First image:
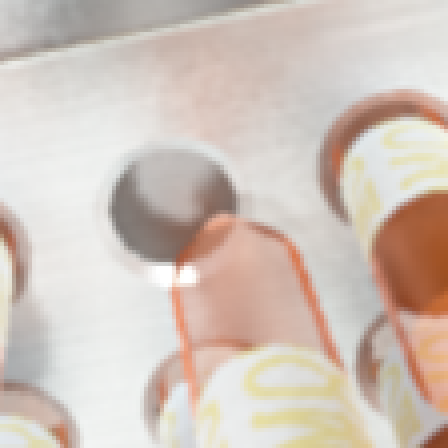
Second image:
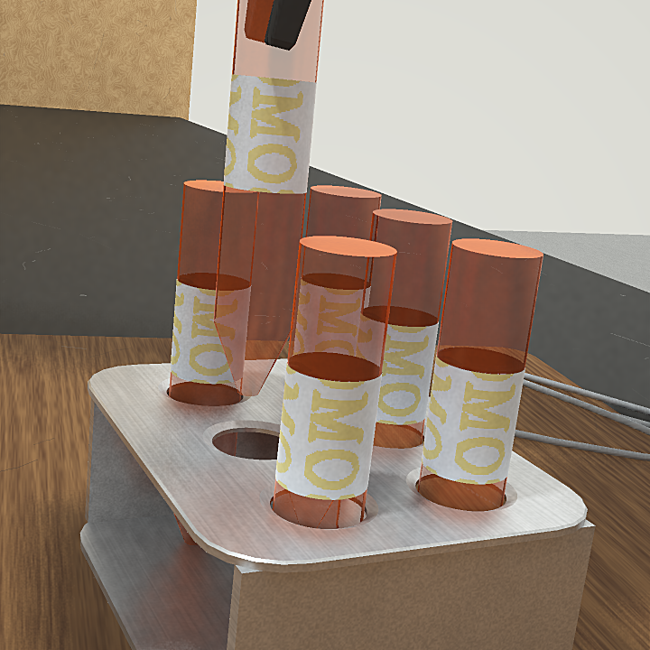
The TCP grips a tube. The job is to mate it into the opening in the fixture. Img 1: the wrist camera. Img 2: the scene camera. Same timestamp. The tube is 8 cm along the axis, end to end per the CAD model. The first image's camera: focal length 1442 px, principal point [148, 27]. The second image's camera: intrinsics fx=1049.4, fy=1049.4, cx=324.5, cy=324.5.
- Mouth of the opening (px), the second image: [255, 439]
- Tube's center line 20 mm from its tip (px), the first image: [246, 312]
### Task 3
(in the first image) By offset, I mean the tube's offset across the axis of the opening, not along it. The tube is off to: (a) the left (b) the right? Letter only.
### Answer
b
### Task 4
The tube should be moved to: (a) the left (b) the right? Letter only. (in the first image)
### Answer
a
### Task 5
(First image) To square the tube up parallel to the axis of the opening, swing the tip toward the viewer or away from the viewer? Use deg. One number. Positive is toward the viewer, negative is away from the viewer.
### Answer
-0.4
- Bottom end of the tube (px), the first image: [223, 229]
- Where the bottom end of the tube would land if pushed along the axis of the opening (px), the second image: [244, 428]
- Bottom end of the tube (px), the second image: [248, 393]
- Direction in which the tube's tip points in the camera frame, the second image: [-0.10, 0.97, 0.22]
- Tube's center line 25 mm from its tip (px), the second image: [258, 267]
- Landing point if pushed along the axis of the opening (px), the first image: [218, 203]
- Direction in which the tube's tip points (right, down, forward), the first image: [-0.08, -0.31, 0.95]
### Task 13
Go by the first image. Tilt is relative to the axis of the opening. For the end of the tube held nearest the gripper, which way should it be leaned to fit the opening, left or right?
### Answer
left
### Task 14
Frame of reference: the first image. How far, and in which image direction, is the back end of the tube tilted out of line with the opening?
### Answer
2.5° to the right
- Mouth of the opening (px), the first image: [174, 212]
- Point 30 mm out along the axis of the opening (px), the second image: [269, 287]
